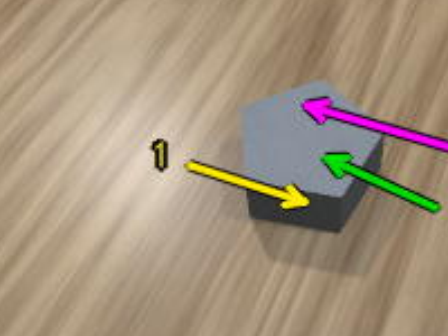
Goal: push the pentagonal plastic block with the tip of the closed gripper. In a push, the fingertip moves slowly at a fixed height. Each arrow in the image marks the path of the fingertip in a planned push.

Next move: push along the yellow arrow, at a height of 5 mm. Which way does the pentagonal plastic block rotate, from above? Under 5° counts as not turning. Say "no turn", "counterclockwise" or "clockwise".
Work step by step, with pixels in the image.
The push goes from [190, 165] to [304, 201].
In the image, it goes mostly right.
The center of mass is at [307, 156]. Projected to the push's height, it's at [307, 164].
The push's line passes below the center of mass.
Pushing right, below the center of mass, turns it counterclockwise.
Answer: counterclockwise
